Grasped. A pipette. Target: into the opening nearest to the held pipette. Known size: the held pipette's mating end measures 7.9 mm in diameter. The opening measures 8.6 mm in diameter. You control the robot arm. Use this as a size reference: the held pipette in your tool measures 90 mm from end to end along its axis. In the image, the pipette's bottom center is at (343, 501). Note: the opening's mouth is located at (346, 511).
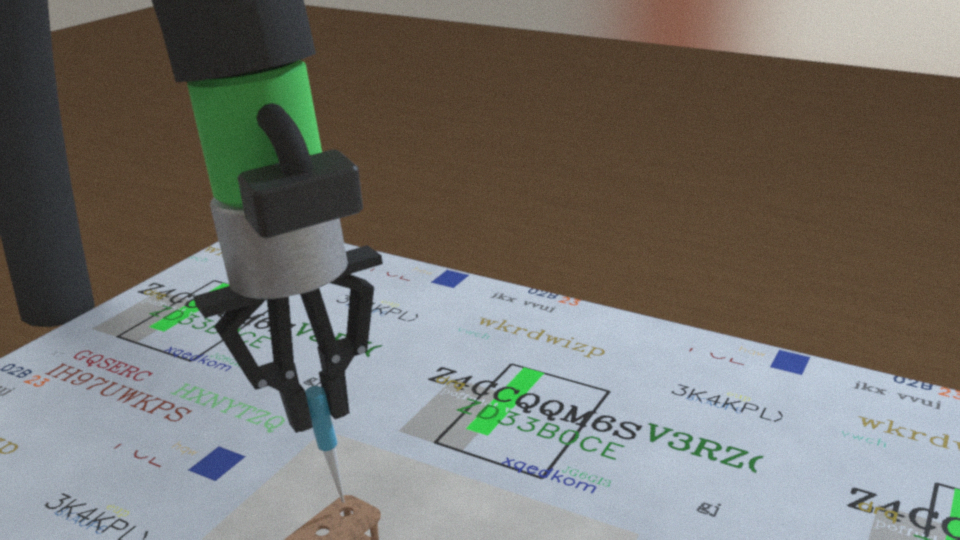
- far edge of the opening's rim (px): (346, 506)
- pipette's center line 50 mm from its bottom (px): (327, 443)
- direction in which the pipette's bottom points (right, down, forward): [0.10, 0.80, 0.59]
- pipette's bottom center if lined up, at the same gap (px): (345, 503)
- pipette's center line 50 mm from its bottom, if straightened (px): (336, 433)
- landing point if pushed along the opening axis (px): (344, 510)

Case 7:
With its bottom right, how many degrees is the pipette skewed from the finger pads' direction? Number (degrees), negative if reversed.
5.4

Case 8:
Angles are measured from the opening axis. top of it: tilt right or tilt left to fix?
right

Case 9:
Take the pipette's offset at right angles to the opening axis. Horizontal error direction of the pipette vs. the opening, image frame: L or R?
L

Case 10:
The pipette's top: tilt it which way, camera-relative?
Away from the camera.

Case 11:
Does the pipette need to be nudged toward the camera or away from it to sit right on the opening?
Toward it

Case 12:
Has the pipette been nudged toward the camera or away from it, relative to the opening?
Away from it
